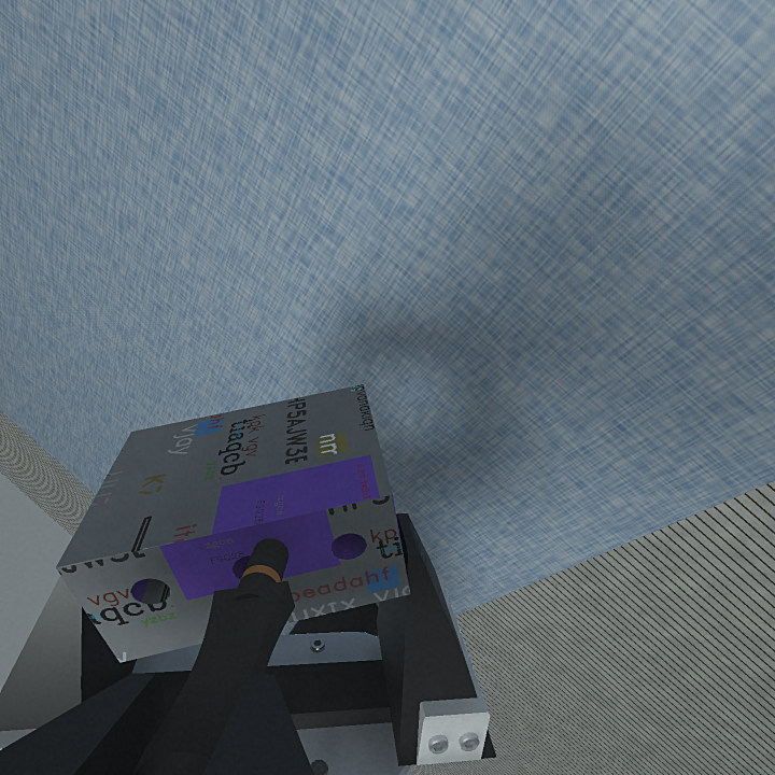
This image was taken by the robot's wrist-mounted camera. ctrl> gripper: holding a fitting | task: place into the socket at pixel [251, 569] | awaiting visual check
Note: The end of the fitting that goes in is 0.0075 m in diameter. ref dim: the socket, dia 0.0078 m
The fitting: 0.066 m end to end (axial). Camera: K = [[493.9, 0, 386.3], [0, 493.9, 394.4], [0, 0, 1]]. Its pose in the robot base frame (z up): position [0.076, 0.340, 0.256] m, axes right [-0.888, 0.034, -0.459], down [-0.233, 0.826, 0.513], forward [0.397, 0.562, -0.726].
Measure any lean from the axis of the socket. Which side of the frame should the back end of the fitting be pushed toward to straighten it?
Right
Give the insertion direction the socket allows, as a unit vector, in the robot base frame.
[0.59, 0.10, -0.80]
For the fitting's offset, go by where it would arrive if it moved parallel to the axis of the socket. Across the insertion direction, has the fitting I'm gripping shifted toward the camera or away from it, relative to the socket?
It has shifted toward the camera.
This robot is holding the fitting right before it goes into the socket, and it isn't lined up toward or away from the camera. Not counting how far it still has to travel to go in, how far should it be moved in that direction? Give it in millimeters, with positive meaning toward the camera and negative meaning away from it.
-7.4 mm
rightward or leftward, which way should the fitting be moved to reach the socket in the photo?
leftward
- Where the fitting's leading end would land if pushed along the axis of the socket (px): x=272, y=544
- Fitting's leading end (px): x=271, y=552
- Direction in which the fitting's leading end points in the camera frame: [0.00, -0.32, 0.95]
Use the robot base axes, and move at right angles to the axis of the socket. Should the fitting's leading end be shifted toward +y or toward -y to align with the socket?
+y
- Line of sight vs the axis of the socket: 46.7 degrees
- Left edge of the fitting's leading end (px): x=253, y=550
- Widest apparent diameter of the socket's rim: 37 px
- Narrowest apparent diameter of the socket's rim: 26 px
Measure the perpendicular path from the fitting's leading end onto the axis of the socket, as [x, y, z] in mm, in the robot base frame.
[4.1, 6.2, 3.8]
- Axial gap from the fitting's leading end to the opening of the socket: 2.4 mm
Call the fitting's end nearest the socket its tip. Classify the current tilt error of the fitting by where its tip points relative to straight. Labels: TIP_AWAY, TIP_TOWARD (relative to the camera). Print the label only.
TIP_AWAY
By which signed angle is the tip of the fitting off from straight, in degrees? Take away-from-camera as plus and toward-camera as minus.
+7.5°
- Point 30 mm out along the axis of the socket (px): x=236, y=708
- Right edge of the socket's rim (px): x=269, y=569
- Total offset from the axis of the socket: 8.4 mm
